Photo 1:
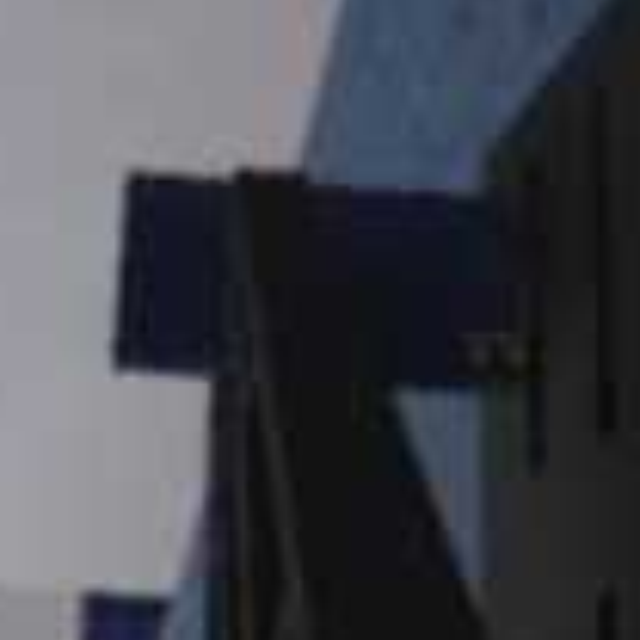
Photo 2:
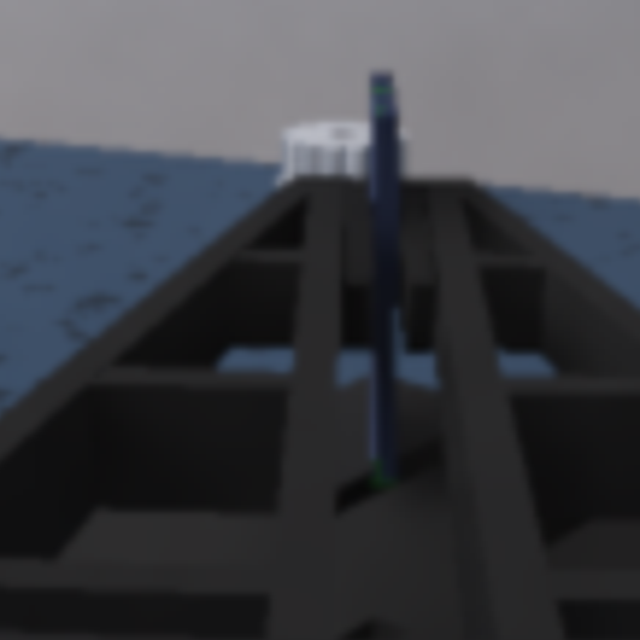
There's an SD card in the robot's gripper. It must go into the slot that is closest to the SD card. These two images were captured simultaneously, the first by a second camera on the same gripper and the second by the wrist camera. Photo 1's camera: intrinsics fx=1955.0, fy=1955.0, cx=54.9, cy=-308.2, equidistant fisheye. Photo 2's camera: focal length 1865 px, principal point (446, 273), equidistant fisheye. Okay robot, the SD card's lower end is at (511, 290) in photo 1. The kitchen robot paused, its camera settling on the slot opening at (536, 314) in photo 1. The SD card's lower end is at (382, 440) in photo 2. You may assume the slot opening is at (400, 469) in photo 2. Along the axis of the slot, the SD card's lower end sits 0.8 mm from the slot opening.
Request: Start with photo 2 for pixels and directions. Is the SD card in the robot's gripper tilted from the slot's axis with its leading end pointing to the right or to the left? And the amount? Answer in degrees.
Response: right, 1.4°
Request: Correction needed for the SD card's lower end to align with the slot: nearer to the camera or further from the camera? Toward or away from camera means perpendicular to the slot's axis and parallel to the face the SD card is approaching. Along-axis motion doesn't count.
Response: nearer
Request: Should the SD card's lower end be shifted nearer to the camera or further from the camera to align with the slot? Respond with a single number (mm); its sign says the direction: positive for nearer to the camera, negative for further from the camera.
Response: 5
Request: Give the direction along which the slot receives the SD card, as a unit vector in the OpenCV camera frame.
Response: [-0.04, 0.95, 0.30]
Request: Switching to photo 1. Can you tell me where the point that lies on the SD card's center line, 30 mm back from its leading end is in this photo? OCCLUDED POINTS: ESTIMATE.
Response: (143, 266)
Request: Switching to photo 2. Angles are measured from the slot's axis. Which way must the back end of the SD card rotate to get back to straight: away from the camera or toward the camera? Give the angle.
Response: Toward the camera, 3.0°
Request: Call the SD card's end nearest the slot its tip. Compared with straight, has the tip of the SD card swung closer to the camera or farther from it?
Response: closer
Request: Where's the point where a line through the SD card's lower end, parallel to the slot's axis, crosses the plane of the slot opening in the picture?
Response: (382, 448)
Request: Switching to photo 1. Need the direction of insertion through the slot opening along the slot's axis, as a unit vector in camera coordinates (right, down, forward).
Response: [1.00, 0.09, 0.01]
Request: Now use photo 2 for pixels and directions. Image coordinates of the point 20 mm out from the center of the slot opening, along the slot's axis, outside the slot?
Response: (406, 254)
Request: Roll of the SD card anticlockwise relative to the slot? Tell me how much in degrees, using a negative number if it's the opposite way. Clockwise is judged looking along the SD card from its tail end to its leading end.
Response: 37.8
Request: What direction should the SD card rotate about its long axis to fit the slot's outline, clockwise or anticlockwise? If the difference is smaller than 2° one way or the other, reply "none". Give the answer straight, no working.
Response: clockwise
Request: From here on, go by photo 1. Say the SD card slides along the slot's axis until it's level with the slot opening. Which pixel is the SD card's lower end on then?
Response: (521, 291)
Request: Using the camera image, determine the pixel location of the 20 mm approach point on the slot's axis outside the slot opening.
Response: (286, 303)
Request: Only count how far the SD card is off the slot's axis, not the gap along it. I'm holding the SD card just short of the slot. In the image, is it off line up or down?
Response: up
